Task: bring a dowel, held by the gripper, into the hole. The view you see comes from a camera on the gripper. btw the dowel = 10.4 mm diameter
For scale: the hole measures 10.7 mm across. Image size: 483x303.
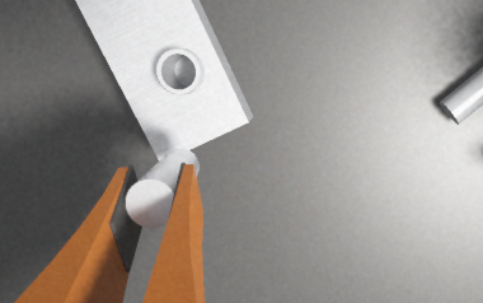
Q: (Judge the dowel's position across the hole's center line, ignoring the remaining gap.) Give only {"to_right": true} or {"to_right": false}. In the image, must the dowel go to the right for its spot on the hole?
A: {"to_right": false}
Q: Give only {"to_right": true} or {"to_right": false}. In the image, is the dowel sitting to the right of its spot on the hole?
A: {"to_right": true}
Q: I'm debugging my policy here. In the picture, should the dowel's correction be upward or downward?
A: Upward
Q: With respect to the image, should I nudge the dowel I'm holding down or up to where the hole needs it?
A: up
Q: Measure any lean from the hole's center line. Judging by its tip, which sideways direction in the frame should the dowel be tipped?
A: Right
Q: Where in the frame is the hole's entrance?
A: [178, 71]
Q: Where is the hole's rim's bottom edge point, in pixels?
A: [179, 89]
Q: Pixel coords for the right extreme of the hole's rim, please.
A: [195, 71]
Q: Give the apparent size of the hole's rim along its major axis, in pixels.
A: 37 px
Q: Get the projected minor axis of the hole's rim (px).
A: 34 px
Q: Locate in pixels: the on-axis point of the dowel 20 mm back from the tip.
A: [170, 180]
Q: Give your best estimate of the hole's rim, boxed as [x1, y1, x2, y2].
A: [161, 53, 195, 89]
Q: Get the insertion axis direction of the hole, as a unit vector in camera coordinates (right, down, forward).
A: [0.01, -0.26, 0.97]
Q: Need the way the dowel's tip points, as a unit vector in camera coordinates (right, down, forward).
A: [-0.05, -0.26, 0.96]
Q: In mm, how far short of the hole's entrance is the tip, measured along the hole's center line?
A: Unclear from nearly end-on: about 9 to 28 mm. A look from the side would help.
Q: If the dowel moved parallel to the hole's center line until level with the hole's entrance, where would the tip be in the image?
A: [193, 155]
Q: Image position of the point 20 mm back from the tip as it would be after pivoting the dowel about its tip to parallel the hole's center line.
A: [165, 180]
